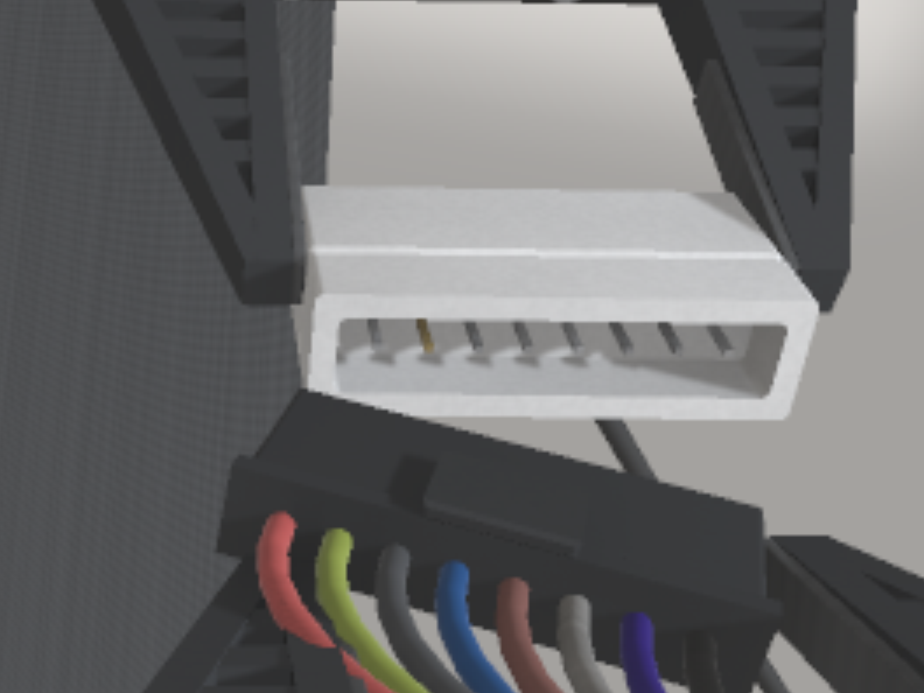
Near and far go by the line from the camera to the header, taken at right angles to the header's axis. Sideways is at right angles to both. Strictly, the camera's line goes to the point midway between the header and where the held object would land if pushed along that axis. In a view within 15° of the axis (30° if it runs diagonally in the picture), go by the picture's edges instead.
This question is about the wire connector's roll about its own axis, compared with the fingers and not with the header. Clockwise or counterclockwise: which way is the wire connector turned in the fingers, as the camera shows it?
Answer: clockwise
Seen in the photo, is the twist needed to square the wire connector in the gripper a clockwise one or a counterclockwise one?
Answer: It's a counterclockwise twist.
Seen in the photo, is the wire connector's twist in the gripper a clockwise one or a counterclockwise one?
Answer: It's a clockwise twist.
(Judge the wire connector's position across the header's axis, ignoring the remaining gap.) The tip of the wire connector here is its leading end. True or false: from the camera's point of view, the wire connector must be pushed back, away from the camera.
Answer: False
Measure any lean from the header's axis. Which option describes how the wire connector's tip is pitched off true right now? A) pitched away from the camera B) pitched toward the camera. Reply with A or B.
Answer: A
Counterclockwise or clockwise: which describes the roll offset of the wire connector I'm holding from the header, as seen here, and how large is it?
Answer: Clockwise, 6°.
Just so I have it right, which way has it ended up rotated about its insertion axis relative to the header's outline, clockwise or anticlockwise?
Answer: Clockwise
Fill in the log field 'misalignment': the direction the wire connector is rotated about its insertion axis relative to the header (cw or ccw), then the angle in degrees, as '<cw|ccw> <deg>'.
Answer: cw 6
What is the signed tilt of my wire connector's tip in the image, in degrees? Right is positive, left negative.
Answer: 13°
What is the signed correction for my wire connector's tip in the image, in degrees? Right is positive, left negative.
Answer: -13°
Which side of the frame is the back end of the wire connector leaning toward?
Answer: Left
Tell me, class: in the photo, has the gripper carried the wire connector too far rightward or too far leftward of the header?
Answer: It has carried it too far leftward.
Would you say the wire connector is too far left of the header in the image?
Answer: Yes
